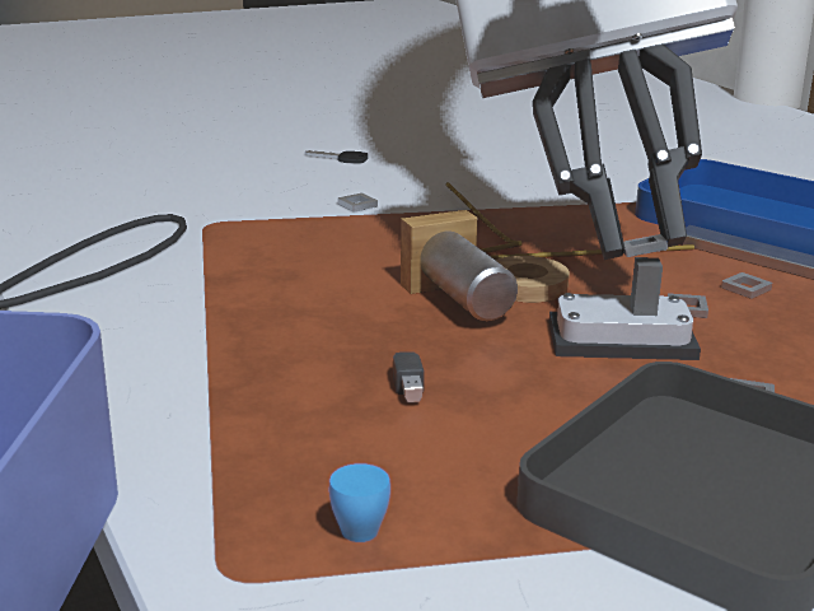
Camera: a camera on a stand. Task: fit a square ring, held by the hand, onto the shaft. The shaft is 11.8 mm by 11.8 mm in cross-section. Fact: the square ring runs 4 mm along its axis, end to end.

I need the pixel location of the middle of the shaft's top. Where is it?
(648, 261)
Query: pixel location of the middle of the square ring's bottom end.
(644, 250)
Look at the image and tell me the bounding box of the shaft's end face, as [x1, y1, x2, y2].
[634, 257, 662, 266]
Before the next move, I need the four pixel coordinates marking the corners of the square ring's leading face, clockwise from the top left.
(621, 250), (661, 242), (668, 249), (626, 257)
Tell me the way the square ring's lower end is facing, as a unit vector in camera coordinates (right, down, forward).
[0.21, 0.96, 0.20]
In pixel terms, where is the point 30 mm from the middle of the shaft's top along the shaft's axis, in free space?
(655, 203)
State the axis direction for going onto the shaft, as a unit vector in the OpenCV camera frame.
[-0.01, 0.91, 0.41]
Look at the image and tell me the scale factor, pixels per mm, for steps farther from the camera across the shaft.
0.7
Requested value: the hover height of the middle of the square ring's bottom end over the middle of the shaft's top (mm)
4
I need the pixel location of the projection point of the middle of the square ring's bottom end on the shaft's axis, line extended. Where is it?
(649, 253)
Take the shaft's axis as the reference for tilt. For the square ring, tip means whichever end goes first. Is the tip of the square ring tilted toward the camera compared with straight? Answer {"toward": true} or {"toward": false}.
{"toward": true}
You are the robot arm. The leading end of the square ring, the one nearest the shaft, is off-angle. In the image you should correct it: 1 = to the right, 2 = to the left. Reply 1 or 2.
2
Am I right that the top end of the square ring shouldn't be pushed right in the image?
No
